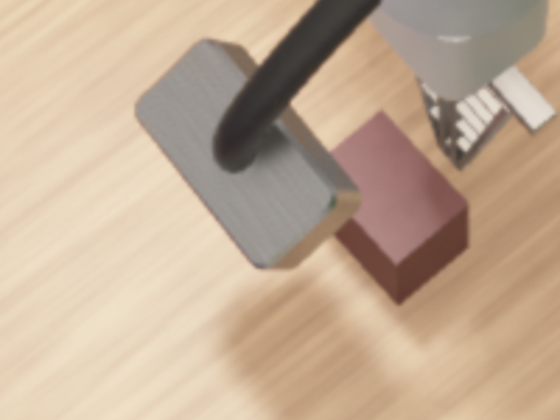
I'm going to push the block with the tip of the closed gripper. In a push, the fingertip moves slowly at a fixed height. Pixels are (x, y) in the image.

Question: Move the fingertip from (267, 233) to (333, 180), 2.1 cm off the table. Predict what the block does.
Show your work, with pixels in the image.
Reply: In the image, it goes mostly right.
The center of mass is at (390, 209).
The push's line passes above the center of mass.
Pushing right, above the center of mass, turns it clockwise.
Answer: It slides, and turns clockwise by about 20° (seen from above).
